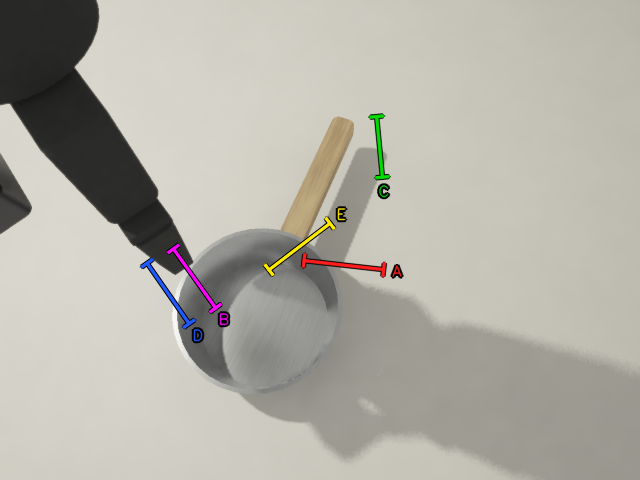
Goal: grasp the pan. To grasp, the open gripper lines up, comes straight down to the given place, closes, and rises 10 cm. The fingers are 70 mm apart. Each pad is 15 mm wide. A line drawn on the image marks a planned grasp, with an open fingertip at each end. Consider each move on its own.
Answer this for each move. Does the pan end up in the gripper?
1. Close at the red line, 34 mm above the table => No
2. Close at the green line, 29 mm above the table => No
